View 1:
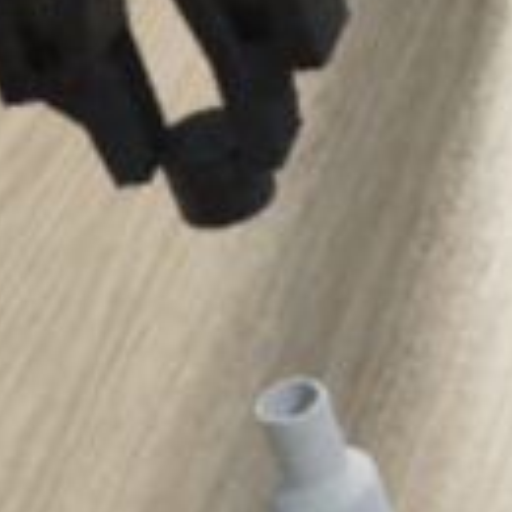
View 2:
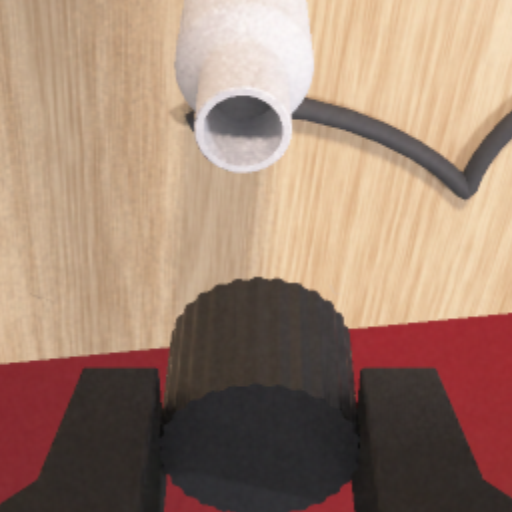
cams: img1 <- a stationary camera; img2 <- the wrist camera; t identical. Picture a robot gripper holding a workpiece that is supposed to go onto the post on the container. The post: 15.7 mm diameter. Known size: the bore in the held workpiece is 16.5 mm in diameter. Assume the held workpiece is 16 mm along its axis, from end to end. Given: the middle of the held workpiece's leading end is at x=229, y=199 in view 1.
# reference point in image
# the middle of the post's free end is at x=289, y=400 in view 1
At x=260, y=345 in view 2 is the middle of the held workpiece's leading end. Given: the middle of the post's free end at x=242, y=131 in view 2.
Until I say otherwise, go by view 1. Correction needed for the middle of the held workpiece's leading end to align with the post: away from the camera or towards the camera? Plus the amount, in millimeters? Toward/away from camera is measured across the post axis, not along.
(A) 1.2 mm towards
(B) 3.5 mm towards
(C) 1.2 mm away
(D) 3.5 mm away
C
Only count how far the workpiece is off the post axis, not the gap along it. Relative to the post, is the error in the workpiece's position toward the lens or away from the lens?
Toward the lens
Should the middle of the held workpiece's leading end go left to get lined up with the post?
Yes
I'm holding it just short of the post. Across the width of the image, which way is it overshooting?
To the right.
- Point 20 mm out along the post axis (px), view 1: x=262, y=324
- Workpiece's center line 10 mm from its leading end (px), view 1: x=213, y=159
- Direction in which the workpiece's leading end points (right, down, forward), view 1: [0.27, 0.73, 0.62]
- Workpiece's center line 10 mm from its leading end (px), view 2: x=259, y=410
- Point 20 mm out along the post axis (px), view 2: x=241, y=199
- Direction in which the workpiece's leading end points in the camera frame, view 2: [0.01, -0.61, 0.79]
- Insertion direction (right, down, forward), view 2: [0.00, -0.58, 0.81]
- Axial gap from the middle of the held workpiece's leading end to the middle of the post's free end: 51.2 mm
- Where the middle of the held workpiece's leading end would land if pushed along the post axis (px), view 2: x=258, y=132
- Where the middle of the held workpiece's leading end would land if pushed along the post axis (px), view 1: x=300, y=399
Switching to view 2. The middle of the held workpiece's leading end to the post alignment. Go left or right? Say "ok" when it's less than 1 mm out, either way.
Left
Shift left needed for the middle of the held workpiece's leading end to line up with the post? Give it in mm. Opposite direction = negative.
2.6
